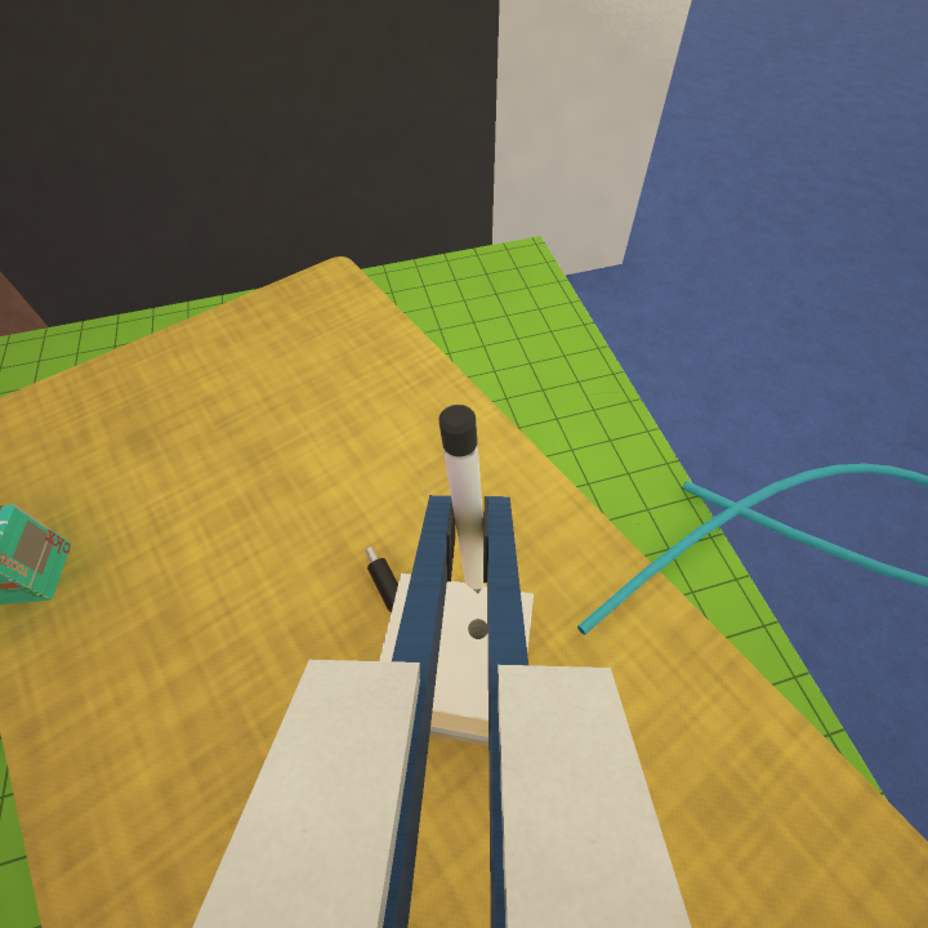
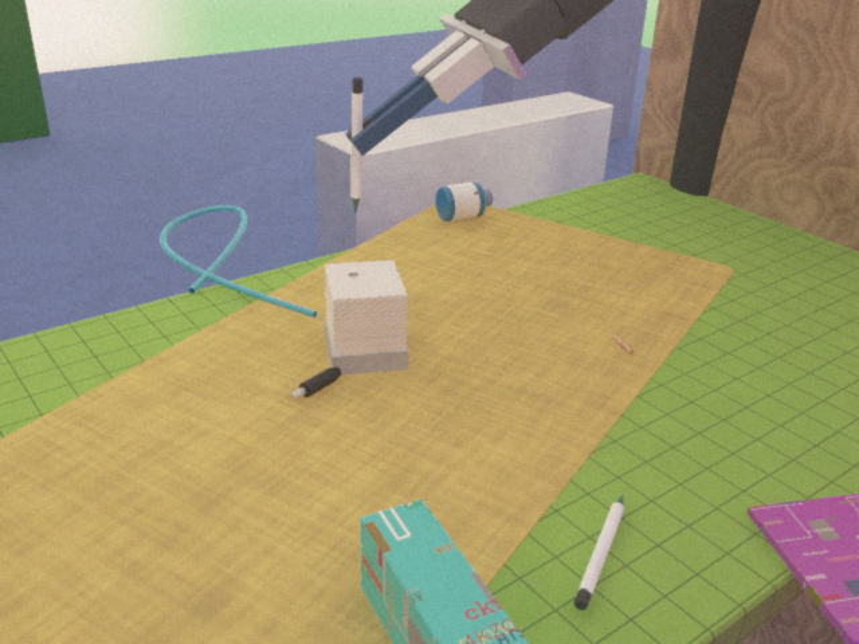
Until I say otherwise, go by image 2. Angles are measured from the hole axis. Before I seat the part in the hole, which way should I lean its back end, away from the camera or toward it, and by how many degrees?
Away from the camera, by 2 degrees.
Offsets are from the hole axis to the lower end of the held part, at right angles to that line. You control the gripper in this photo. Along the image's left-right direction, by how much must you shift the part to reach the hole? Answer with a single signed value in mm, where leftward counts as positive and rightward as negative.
+2.3 mm
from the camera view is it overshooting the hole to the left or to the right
to the right
